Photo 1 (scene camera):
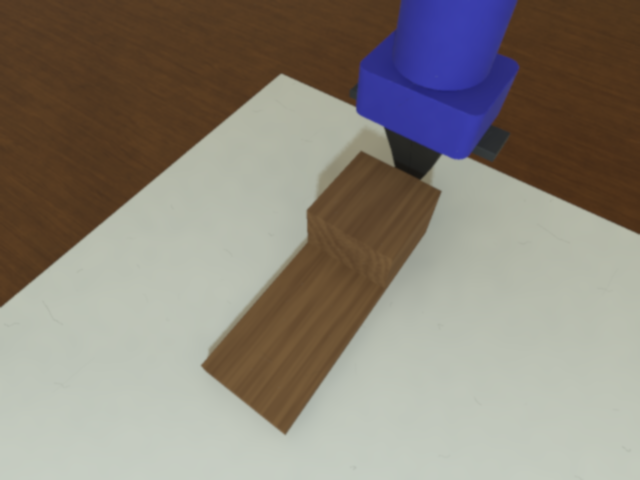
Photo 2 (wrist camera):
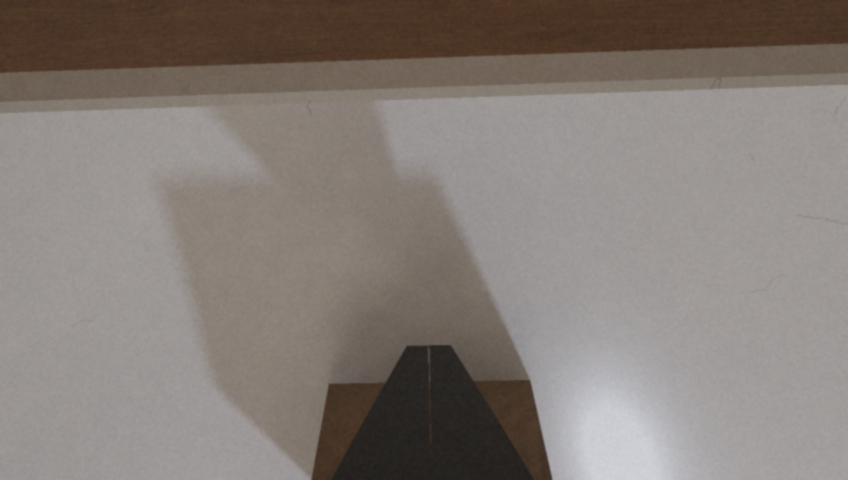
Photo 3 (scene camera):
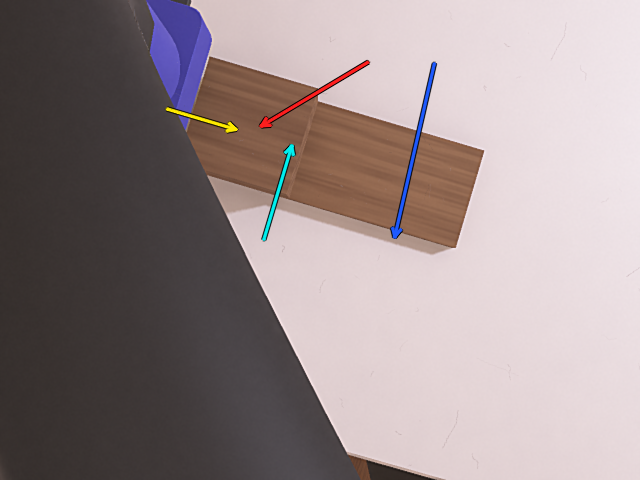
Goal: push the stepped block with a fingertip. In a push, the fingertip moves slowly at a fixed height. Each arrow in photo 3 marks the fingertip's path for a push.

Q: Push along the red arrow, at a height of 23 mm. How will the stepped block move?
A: It slides, and turns counterclockwise by about 15° (seen from above).
